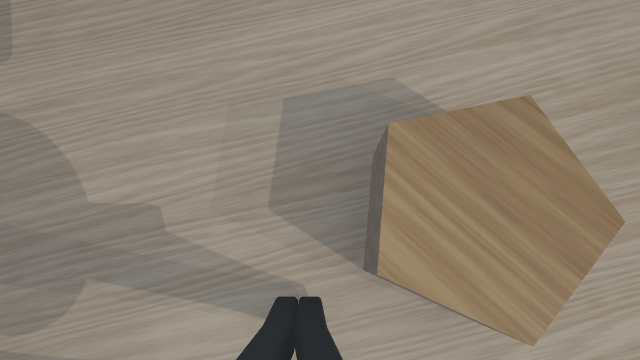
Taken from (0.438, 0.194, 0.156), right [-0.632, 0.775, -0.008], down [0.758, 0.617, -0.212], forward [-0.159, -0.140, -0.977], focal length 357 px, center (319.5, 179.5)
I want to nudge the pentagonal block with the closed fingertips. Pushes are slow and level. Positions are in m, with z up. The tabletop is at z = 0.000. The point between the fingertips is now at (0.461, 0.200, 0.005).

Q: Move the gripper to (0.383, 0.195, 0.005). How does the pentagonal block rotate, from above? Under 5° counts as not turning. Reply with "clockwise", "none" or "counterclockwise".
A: clockwise
